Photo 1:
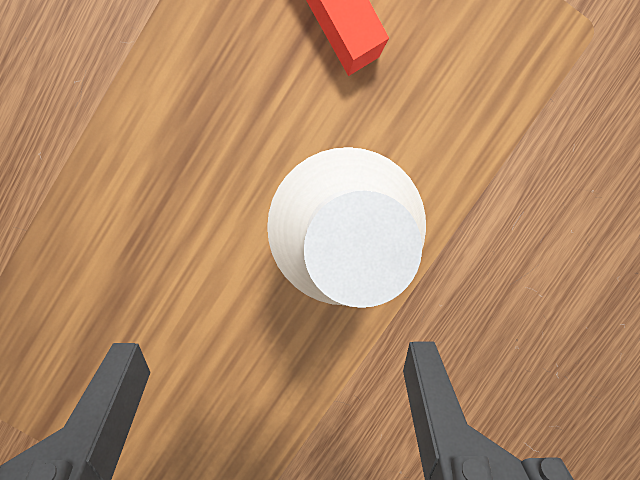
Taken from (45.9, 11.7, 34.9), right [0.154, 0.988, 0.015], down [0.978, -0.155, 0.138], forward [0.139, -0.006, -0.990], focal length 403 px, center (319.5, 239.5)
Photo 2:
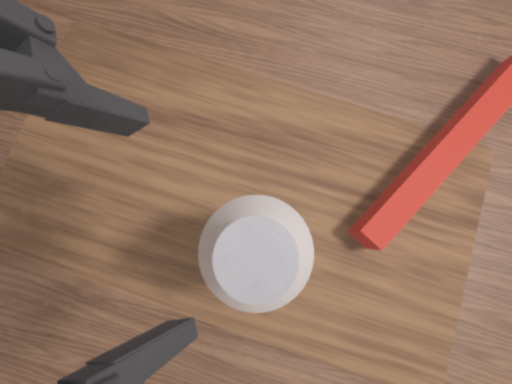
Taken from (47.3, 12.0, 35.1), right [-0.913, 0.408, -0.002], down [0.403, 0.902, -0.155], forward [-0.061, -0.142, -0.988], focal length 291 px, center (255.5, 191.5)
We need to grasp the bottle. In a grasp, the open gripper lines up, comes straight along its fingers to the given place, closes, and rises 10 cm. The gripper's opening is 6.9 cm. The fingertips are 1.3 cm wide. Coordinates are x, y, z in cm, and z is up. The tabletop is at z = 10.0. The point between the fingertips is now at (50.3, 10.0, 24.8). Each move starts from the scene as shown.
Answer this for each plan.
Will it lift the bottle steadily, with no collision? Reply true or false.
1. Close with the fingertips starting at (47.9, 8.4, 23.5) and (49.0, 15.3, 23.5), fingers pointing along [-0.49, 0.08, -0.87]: true
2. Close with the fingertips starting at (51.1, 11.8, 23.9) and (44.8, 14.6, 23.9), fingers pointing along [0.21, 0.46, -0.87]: true
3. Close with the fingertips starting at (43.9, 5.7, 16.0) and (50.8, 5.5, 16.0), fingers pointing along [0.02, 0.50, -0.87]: false
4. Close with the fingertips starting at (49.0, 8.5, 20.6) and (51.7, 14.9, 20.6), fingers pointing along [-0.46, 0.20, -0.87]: false
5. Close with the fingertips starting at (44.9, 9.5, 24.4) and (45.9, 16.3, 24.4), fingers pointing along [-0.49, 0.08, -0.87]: false
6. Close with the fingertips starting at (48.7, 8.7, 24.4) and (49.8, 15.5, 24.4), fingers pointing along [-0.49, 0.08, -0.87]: false
